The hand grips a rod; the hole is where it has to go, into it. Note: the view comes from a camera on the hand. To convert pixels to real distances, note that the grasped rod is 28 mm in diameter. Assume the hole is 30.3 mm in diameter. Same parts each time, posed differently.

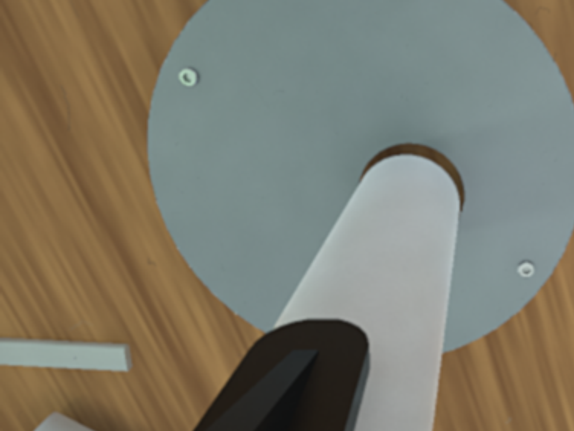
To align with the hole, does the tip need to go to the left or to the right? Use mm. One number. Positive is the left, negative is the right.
0
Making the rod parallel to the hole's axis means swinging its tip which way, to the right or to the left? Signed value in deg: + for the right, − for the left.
0
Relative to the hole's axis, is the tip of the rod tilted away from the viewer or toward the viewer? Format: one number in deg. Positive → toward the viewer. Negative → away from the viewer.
0
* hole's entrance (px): x=411, y=194

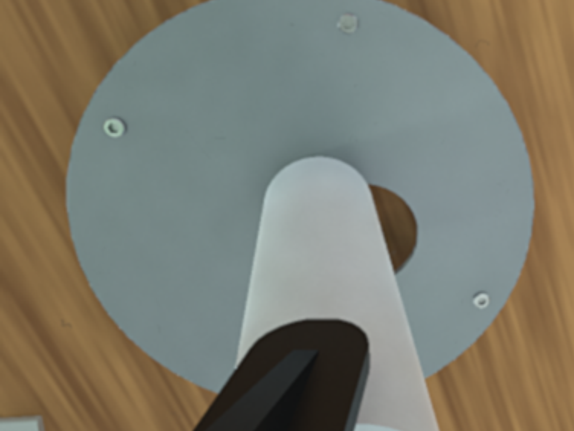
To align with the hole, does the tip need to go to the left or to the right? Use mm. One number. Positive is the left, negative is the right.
-12
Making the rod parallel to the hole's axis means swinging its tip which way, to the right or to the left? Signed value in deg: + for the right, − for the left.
5
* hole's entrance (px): x=363, y=235

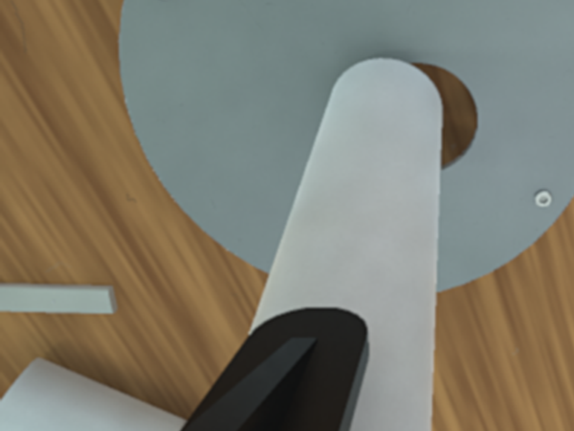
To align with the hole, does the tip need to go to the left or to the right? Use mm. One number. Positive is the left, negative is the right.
-9
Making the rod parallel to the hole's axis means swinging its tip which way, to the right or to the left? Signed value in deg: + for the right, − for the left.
2
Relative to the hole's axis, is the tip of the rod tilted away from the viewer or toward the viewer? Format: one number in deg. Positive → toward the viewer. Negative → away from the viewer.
10
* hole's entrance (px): x=419, y=120

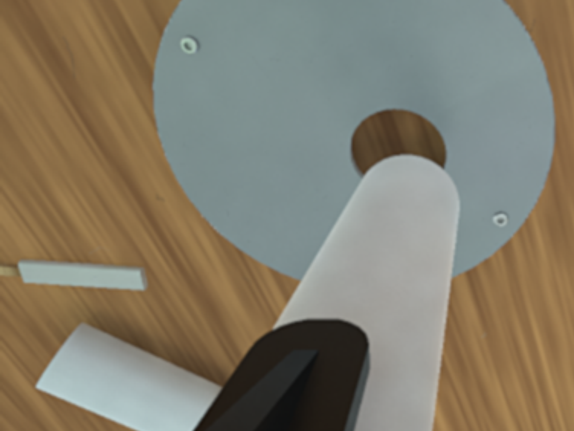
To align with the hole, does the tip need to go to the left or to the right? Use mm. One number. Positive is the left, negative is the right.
6
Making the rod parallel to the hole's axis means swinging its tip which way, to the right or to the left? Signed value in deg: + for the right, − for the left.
-3
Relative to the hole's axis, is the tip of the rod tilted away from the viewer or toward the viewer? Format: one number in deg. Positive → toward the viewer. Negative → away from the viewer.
-10
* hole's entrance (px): x=398, y=153

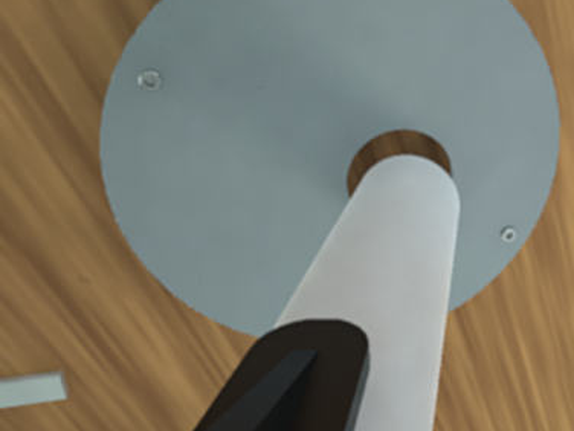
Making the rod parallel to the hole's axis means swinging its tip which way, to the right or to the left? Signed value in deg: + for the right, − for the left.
-14
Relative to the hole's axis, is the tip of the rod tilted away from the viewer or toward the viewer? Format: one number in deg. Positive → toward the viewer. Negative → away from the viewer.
-13
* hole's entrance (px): x=400, y=179
